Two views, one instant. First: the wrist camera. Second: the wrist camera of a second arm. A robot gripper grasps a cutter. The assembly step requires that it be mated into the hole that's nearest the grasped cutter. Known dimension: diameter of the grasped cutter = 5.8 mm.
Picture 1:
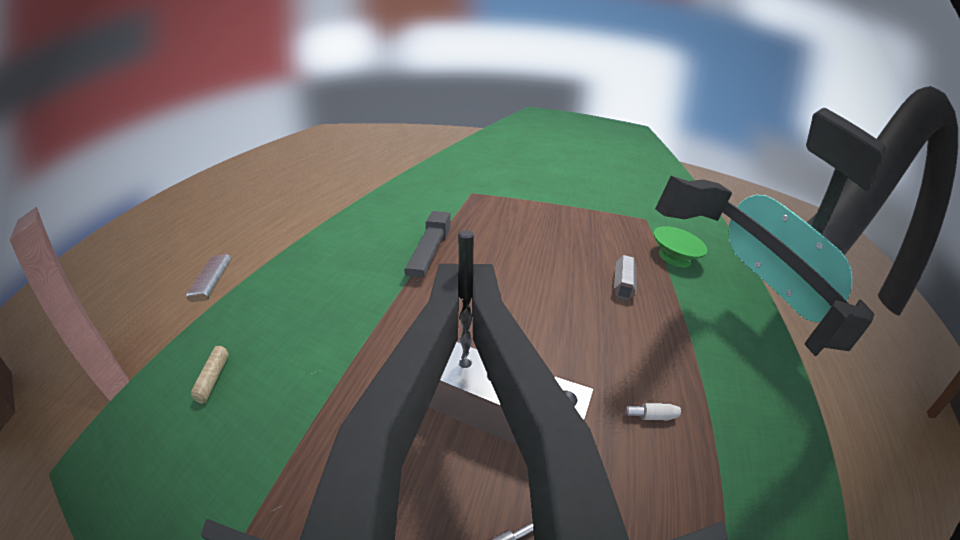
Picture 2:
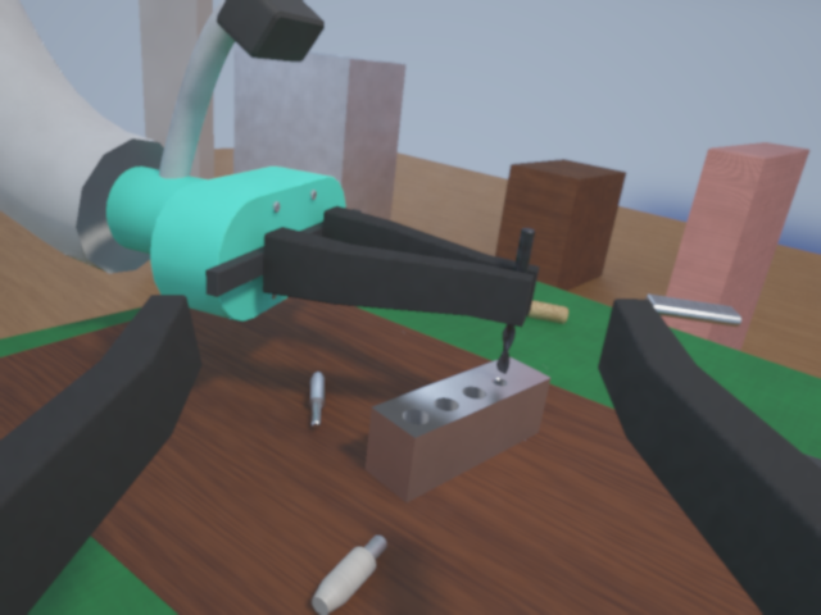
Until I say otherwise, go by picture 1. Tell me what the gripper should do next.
It's lined up and straight, so push it straight in.
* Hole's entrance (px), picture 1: [465, 362]
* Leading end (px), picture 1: [465, 355]
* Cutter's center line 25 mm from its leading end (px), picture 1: [465, 317]
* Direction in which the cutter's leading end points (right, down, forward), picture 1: [-0.02, 0.83, 0.56]
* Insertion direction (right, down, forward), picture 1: [-0.02, 0.83, 0.56]
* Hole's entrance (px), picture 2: [499, 382]
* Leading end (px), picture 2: [501, 371]
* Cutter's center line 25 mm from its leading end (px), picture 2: [511, 320]
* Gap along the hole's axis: 5.7 mm
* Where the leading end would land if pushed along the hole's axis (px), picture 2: [499, 382]
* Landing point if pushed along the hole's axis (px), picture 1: [465, 362]
